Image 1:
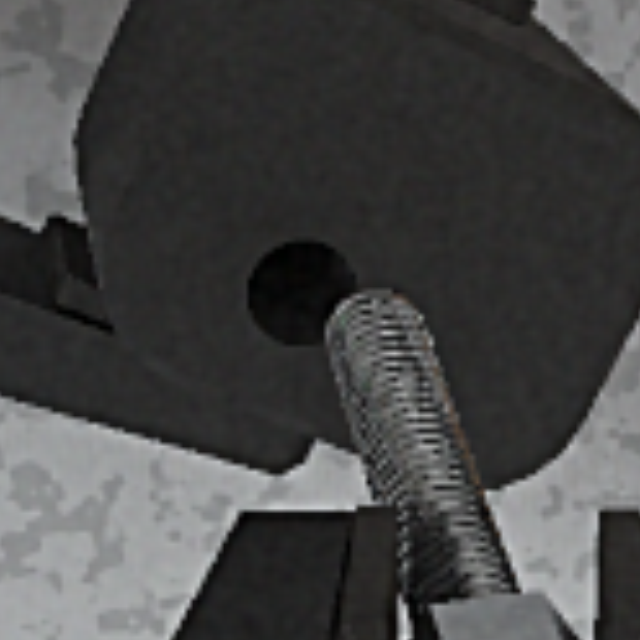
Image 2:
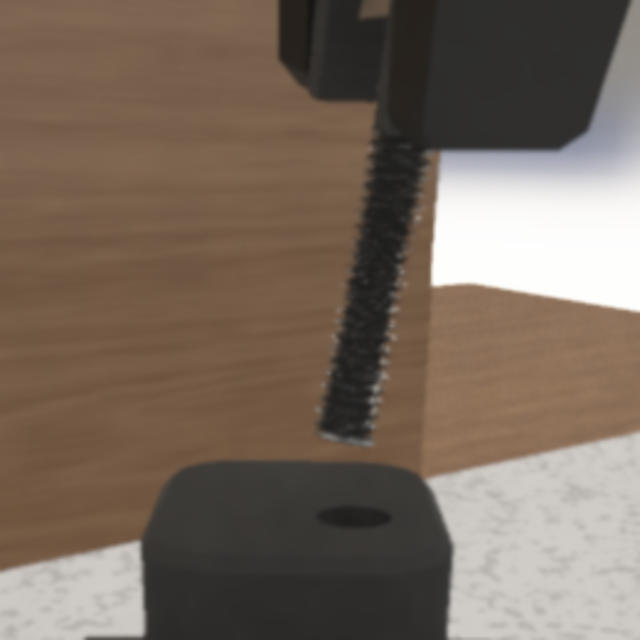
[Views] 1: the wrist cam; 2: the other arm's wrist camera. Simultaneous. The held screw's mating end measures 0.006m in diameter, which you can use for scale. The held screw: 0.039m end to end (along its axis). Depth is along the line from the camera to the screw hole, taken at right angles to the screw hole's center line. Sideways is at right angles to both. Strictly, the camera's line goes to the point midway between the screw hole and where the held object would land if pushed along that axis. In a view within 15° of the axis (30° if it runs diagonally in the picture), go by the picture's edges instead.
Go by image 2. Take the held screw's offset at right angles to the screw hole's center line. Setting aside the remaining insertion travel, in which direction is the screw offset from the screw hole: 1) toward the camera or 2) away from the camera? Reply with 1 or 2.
2
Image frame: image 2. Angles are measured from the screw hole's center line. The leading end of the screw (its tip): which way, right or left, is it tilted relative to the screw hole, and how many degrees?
Left, 10°
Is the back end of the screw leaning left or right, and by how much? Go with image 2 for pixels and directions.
Right, 10°
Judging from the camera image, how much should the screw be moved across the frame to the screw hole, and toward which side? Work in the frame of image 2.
1.2 mm toward the right
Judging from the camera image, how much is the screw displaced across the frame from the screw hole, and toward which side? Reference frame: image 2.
1.2 mm toward the left
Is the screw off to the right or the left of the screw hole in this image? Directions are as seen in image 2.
The left
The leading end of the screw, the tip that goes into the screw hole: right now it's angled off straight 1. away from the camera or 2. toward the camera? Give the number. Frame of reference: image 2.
2
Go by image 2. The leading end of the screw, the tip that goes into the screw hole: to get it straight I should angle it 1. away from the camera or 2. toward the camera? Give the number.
1
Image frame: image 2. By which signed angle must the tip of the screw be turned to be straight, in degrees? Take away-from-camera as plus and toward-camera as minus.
+6°
